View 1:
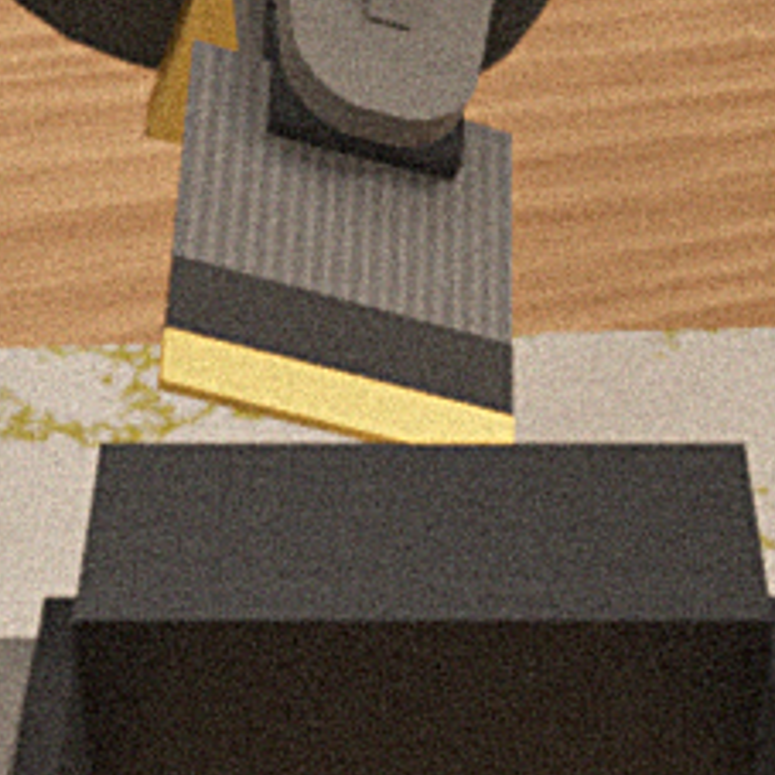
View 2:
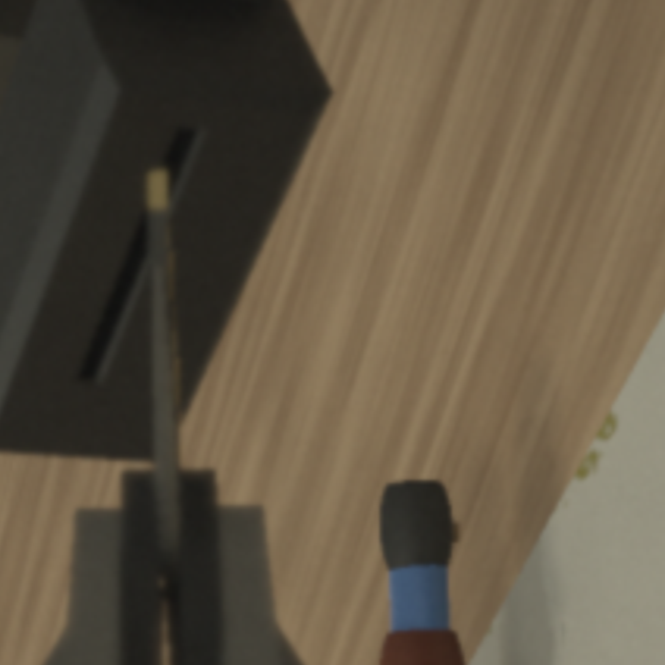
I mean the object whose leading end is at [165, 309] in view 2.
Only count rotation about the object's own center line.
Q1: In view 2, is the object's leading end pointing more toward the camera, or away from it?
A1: away
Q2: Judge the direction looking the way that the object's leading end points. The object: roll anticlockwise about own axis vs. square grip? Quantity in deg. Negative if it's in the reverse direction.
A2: +2
